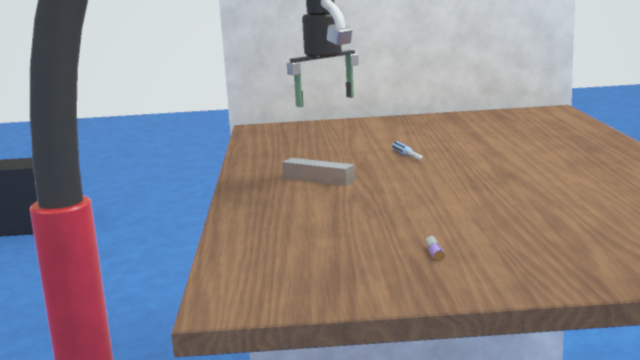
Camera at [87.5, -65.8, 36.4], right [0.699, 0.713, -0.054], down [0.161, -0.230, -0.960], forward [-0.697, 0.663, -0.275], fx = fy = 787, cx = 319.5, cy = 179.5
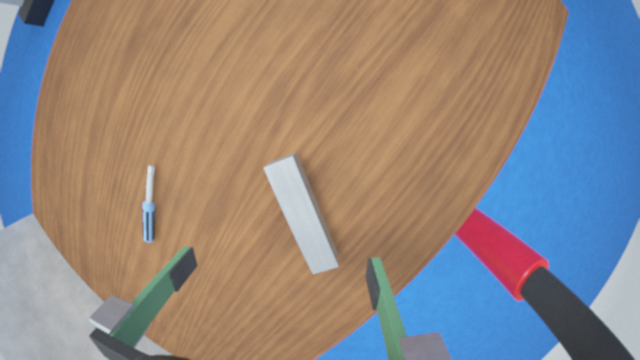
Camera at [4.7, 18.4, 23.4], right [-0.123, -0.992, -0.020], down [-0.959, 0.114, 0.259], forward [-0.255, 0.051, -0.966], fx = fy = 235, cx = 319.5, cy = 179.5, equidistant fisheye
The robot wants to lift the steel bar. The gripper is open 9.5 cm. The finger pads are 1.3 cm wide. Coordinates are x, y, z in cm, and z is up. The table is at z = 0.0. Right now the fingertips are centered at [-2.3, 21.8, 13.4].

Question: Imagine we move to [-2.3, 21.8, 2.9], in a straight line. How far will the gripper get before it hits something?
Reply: All the way

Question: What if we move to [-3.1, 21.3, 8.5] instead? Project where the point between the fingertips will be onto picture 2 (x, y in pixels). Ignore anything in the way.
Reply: [297, 234]

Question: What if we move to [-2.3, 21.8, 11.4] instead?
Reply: [281, 246]

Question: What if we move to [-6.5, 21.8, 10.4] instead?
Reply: [295, 287]

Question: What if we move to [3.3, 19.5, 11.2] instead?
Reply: [305, 146]
